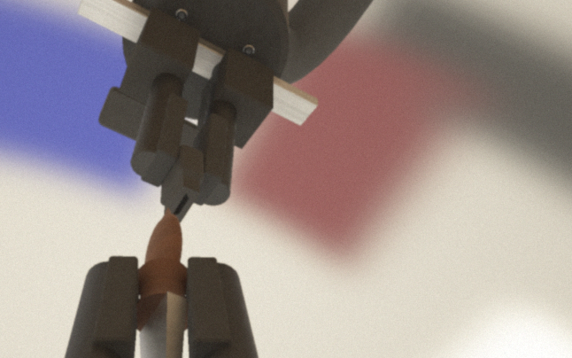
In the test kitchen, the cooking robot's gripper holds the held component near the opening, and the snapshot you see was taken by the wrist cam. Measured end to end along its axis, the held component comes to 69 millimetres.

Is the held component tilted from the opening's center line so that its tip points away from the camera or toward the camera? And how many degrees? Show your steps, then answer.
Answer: Tip at [163, 220]
50 mm back along its center line: [162, 335]
If it were straight, that would be at [156, 351]
The difference has a component of 15.0 px toward the camera
At about 2.37 px/mm, that's 15.0 / 2.37 = 6.3 mm
Its back end leans asin(6.3 / 50) = 7° that way, so its tip points away from the camera
Answer: 7 deg away
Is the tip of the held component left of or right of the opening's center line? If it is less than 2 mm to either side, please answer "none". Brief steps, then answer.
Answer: Tip at [163, 220], opening at [181, 205]
Gap along the axis ≈ 10.8 mm
Pushed straight in, it lands at [164, 199]
Its miss has a component of 17.1 px left
Scale that way ≈ 2.97 px/mm
Offset = 17.1 / 2.97 = 5.8 mm
Answer: Left
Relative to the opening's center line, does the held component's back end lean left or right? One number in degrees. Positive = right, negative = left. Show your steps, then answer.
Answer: Tip at [163, 220]
50 mm back along its center line: [162, 335]
If it were straight, that would be at [156, 351]
The difference has a component of 5.4 px right
At about 4.06 px/mm, that's 5.4 / 4.06 = 1.3 mm
Its back end leans asin(1.3 / 50) = 1° that way, so its tip points left
Answer: 1
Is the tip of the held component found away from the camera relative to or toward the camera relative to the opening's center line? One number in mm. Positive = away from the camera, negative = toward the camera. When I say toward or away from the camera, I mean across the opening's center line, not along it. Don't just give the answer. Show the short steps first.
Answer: Tip at [163, 220], opening at [181, 205]
Gap along the axis ≈ 10.8 mm
Pushed straight in, it lands at [164, 199]
Its miss has a component of 6.0 px toward the camera
Scale that way ≈ 2.32 px/mm
Offset = 6.0 / 2.32 = 2.6 mm
Answer: -2.6
